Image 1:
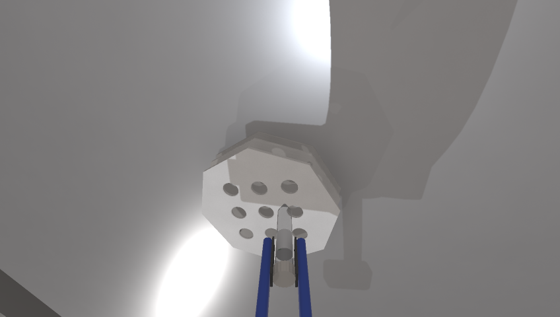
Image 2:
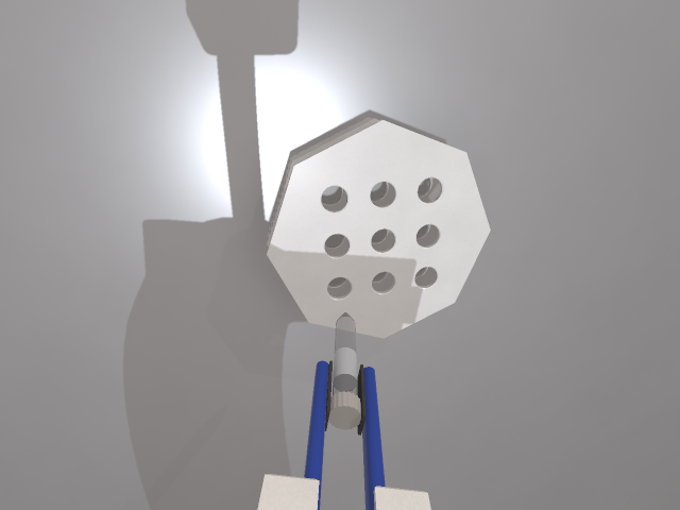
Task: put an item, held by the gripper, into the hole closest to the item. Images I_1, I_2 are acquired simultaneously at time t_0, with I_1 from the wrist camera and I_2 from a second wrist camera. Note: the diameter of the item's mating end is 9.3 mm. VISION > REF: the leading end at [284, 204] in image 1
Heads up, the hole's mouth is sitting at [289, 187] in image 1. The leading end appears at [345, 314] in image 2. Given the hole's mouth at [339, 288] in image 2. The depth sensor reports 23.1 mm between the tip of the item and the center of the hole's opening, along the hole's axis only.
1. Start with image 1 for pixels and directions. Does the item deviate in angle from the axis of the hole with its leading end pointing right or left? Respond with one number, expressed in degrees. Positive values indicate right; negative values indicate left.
-9
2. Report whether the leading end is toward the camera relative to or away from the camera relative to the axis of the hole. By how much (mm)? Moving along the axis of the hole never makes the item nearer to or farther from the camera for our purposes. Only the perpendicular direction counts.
toward, 2.2 mm
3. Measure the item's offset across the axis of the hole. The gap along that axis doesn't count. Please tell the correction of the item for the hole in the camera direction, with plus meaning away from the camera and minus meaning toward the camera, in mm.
+2.2 mm
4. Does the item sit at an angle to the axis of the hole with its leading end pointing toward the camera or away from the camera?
away
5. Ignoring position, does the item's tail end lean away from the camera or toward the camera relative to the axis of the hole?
toward
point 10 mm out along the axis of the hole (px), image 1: [287, 195]
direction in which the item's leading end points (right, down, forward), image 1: [0.02, -0.44, 0.90]
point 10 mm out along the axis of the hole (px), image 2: [342, 297]
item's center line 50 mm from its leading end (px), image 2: [345, 392]
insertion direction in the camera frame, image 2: [-0.17, -0.37, 0.91]
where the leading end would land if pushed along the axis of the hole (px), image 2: [337, 292]
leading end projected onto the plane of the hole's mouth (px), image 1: [290, 185]
